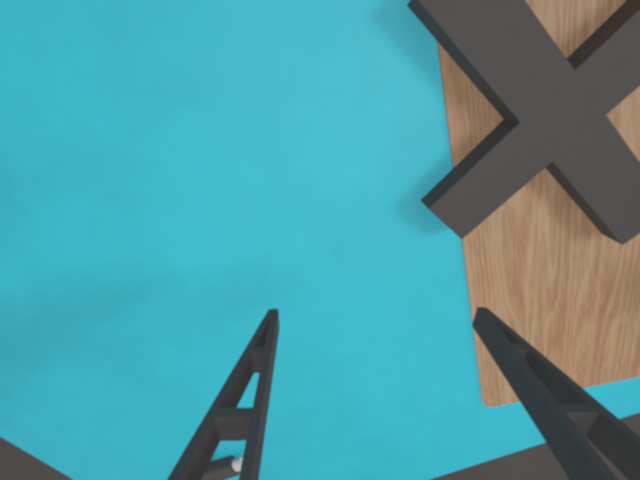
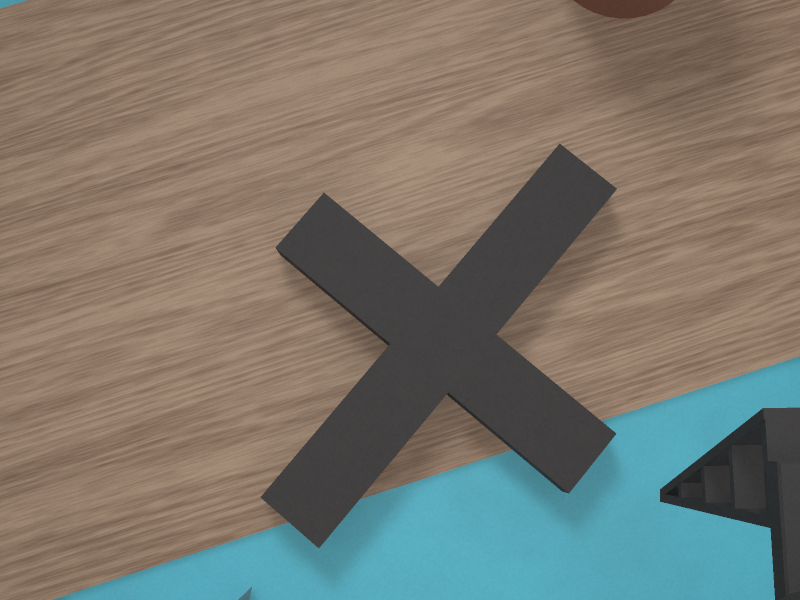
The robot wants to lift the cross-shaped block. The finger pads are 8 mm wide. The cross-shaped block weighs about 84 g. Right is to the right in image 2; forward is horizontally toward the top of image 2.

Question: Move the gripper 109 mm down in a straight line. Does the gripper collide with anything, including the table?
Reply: Yes
